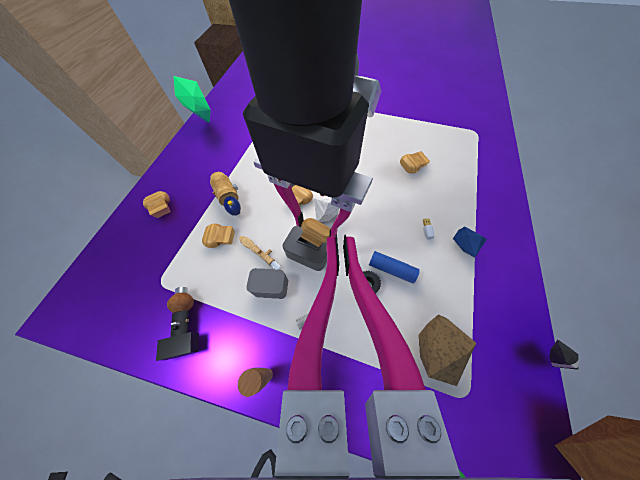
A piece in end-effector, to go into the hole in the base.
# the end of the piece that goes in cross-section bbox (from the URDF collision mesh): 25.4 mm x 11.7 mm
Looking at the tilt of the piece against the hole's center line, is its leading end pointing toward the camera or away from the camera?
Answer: Away
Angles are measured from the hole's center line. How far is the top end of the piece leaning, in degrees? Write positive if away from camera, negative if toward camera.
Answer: -10°
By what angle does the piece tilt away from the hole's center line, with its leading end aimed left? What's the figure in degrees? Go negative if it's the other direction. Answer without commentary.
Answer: +15
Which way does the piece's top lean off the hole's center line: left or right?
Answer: Right
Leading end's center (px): [311, 238]
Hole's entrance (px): [309, 239]
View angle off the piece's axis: 23°
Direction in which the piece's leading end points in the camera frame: [-0.26, 0.31, 0.91]
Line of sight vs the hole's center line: 27°
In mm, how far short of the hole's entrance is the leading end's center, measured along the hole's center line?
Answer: Unclear at this size: about 0 to 21 mm. A closer look would settle it.
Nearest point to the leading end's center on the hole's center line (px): [309, 237]
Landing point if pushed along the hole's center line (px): [311, 240]
